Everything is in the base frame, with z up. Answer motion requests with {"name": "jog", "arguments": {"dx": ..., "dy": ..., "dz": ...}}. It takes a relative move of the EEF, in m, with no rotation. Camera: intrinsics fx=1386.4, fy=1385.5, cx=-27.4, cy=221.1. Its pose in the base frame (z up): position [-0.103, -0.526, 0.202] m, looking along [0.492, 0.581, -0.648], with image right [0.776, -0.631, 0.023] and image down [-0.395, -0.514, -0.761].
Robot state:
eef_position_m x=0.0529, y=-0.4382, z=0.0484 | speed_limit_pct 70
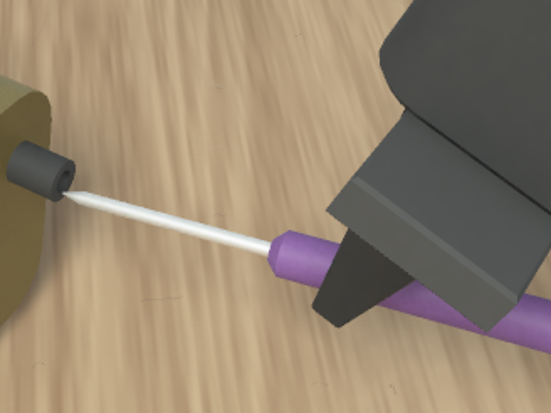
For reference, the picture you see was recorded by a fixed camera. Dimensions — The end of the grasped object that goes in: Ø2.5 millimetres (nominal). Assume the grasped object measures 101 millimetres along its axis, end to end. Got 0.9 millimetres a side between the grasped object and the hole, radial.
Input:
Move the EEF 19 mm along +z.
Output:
{"name": "jog", "arguments": {"dx": 0.0000, "dy": 0.0000, "dz": 0.0190}}
